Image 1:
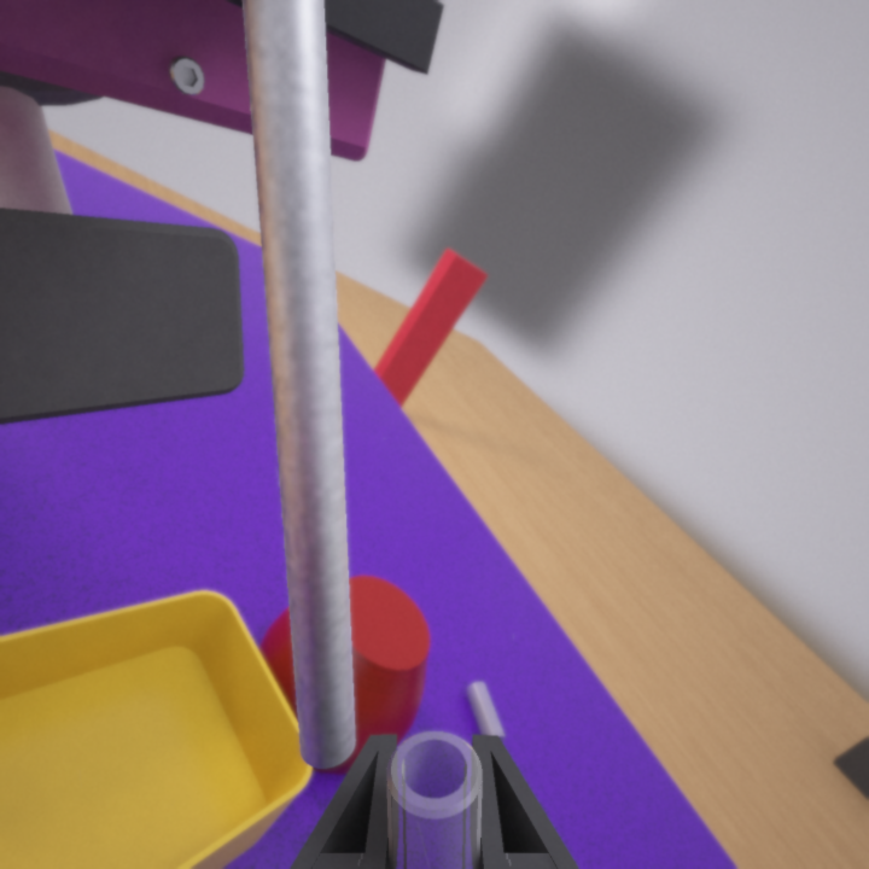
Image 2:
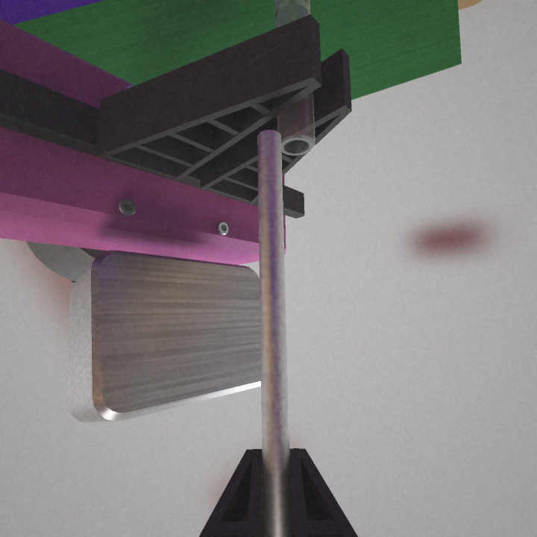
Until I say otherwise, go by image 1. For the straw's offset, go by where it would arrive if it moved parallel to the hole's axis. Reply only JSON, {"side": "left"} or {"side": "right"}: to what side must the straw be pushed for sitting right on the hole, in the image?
{"side": "right"}
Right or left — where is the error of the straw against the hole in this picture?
Left
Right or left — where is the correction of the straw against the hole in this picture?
Right
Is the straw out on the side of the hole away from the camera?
Yes
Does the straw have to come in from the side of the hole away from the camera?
Yes
